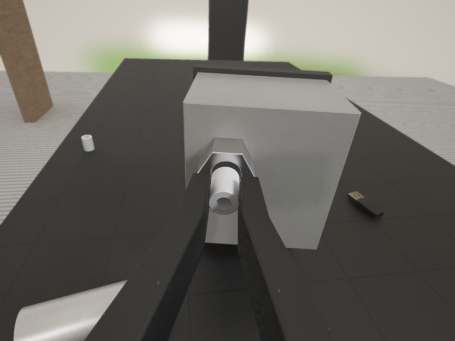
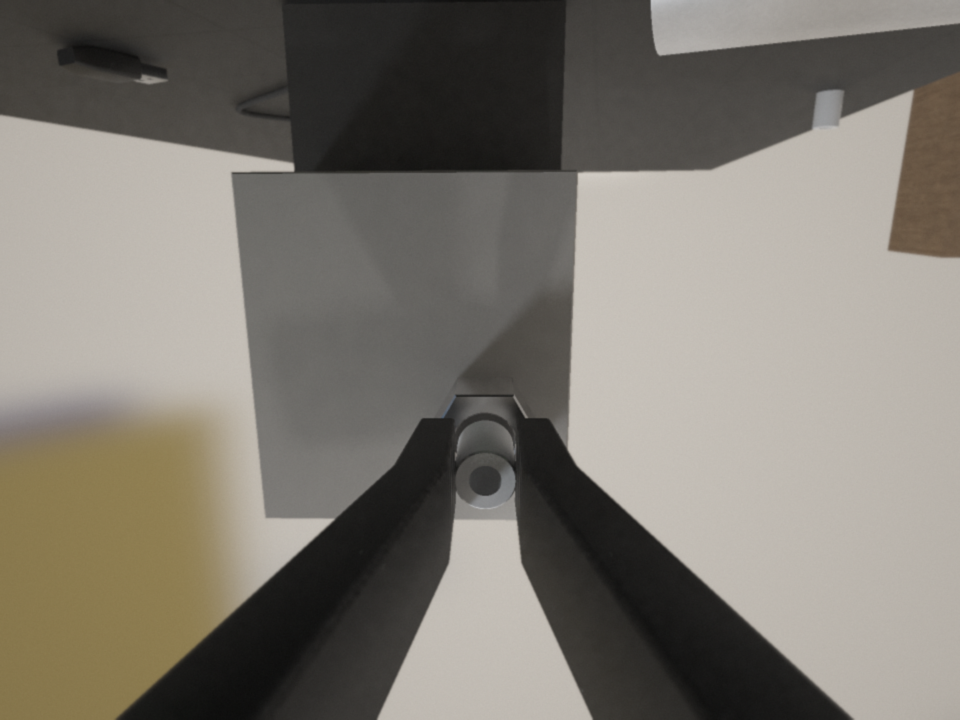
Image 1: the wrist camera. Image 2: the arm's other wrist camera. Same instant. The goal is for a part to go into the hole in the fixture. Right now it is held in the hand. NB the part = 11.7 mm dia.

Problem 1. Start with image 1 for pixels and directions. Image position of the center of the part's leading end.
(225, 178)

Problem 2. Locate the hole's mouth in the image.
(226, 175)

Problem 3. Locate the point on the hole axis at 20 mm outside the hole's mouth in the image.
(224, 204)

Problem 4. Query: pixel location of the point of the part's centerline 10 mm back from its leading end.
(224, 192)

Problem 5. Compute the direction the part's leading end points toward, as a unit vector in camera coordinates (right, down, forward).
[0.04, -0.54, 0.84]

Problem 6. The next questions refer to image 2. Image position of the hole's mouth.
(484, 443)

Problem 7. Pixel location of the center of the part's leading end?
(485, 446)

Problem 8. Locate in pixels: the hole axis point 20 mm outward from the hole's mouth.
(484, 484)

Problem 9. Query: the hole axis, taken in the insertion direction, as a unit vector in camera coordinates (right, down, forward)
[0.02, -0.24, 0.97]

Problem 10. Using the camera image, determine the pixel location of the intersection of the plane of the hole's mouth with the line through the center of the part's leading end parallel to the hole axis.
(485, 442)

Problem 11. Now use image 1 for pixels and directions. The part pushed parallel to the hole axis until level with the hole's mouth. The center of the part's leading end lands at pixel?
(225, 175)
